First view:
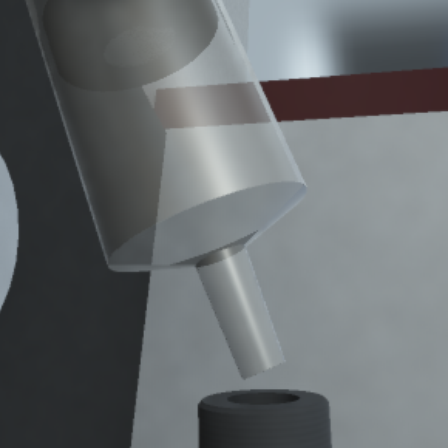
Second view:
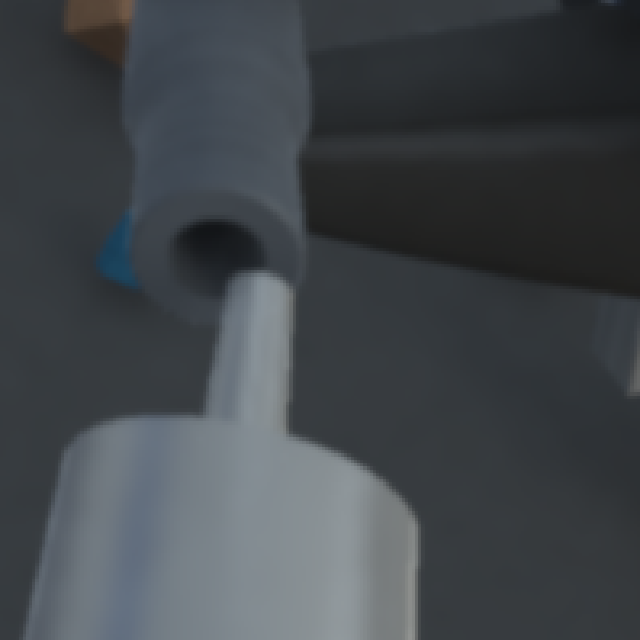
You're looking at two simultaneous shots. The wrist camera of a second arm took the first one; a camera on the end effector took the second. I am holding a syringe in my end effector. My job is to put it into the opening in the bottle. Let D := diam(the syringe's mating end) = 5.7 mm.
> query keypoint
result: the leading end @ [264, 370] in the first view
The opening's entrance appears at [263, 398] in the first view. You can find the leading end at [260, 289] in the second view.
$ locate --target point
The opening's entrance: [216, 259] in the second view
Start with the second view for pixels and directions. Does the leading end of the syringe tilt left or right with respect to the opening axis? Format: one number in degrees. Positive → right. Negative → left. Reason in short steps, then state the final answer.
Leading end at [260, 289]
10 mm back along its center line: [244, 425]
If it were straight, that would be at [266, 395]
The difference has a component of 22.5 px left
At about 15.3 px/mm, that's 22.5 / 15.3 = 1.5 mm
Its back end leans asin(1.5 / 10) = 9° that way, so its leading end points right
Final answer: +9
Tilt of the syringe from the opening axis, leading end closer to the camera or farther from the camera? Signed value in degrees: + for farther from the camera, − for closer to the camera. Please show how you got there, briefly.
Leading end at [260, 289]
10 mm back along its center line: [244, 425]
If it were straight, that would be at [266, 395]
The difference has a component of 38.4 px farther from the camera
At about 11.65 px/mm, that's 38.4 / 11.65 = 3.3 mm
Its back end leans asin(3.3 / 10) = 19° that way, so its leading end points closer to the camera
Final answer: -19
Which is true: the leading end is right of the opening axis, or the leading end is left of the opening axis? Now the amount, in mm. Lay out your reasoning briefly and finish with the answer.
Leading end at [260, 289], opening at [216, 259]
Gap along the axis ≈ 2.9 mm
Pushed straight in, it lands at [259, 262]
Its miss has a component of 42.5 px right
Scale that way ≈ 13.5 px/mm
Offset = 42.5 / 13.5 = 3.1 mm
Final answer: 3.1 mm right
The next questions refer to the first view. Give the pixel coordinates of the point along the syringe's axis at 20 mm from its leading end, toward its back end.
[194, 187]
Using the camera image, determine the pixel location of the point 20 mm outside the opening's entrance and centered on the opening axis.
[256, 201]
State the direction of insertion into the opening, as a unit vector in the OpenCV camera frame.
[0.02, 0.96, -0.27]
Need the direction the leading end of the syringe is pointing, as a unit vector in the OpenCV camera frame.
[0.36, 0.86, -0.36]
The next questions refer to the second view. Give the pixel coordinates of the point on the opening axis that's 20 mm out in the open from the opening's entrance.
[218, 480]
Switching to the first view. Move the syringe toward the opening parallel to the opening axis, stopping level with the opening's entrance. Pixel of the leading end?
[265, 403]
